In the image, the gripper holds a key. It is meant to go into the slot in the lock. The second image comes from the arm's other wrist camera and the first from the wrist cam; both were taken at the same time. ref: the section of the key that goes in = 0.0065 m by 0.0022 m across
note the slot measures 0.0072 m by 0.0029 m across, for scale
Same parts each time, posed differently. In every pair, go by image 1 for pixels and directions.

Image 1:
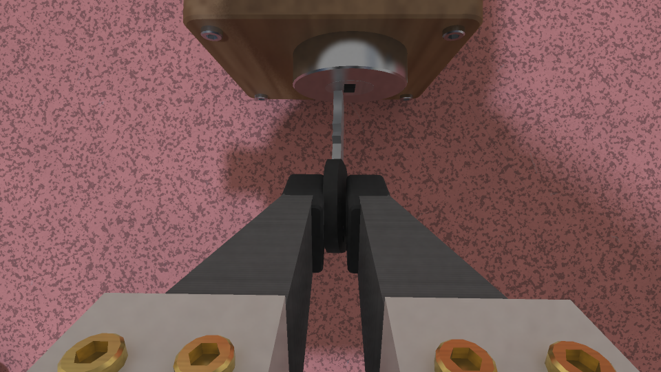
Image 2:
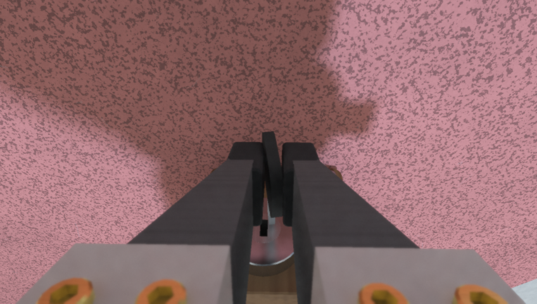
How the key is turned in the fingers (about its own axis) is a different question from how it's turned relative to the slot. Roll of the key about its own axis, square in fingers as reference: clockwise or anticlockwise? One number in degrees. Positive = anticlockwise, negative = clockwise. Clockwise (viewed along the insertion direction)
8.4
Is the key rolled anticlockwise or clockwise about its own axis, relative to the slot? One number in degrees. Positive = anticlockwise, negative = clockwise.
8.4
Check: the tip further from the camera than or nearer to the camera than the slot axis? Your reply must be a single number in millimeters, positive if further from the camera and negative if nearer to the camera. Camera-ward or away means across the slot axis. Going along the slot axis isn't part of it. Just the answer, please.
2.3
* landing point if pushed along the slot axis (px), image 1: [338, 91]
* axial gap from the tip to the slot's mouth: 0.3 mm

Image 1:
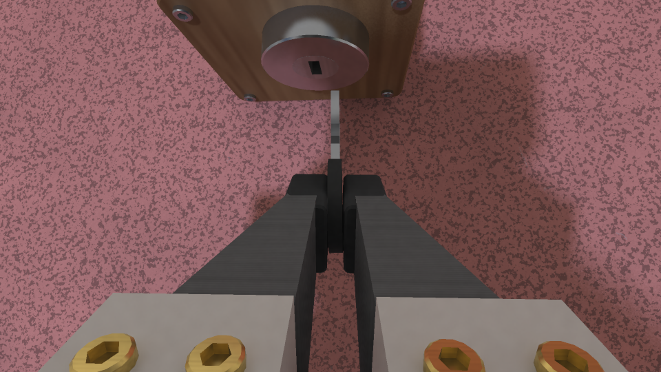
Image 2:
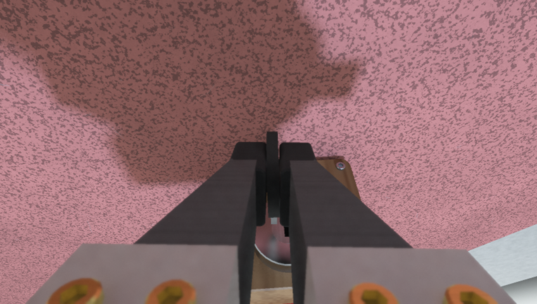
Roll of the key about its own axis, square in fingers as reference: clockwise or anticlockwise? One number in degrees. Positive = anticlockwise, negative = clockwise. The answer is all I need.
1.5
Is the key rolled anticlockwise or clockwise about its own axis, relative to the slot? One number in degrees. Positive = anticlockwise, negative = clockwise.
-3.3
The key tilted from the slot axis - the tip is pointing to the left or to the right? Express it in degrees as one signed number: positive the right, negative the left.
-1.0
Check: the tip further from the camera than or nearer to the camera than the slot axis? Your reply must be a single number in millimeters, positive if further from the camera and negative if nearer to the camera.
-1.3
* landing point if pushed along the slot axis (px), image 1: [335, 65]
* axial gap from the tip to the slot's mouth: 7.5 mm

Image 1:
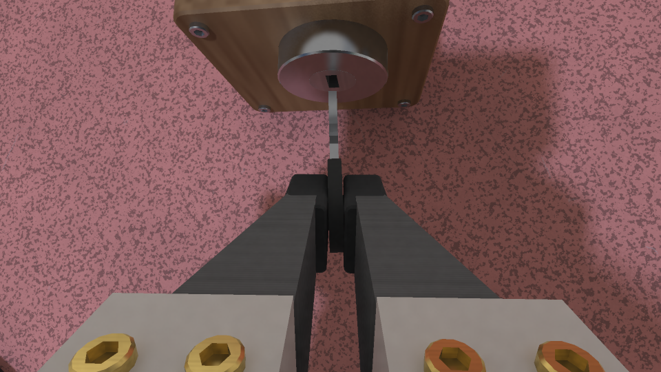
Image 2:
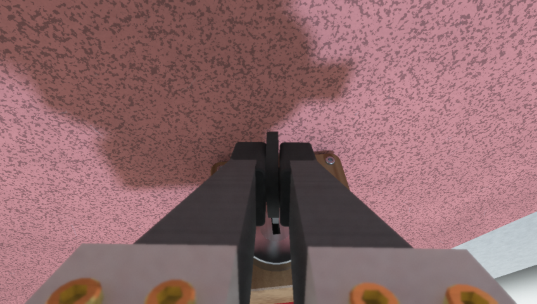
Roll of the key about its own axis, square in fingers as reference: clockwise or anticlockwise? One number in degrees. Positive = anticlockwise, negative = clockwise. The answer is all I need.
0.0
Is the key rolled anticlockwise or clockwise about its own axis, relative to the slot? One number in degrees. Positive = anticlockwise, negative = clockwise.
-6.5
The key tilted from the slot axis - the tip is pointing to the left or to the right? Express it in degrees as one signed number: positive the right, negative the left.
-2.1
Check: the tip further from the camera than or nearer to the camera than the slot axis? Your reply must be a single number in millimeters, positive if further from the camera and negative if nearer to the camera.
0.3
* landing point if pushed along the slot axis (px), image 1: [332, 82]
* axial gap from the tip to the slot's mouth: 3.0 mm

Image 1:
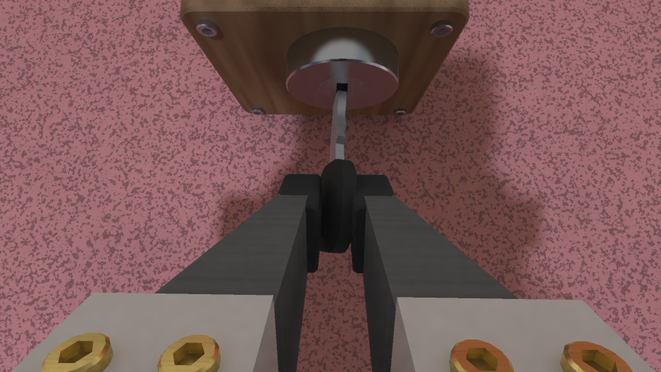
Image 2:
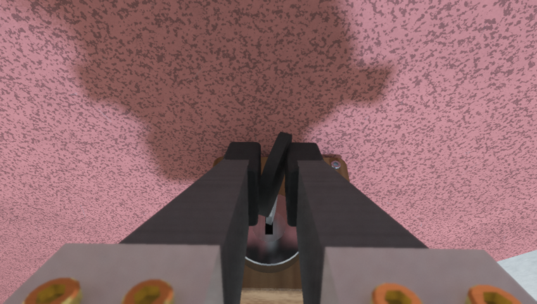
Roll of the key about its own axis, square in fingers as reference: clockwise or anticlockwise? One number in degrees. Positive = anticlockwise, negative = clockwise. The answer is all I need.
-17.8
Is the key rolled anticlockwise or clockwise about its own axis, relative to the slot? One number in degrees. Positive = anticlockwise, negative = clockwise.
-17.7
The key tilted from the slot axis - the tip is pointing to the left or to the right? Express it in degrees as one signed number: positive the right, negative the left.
3.2
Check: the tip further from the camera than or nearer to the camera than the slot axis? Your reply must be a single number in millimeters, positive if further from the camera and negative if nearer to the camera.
1.4
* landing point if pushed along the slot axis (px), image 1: [341, 91]
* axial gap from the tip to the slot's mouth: 0.2 mm
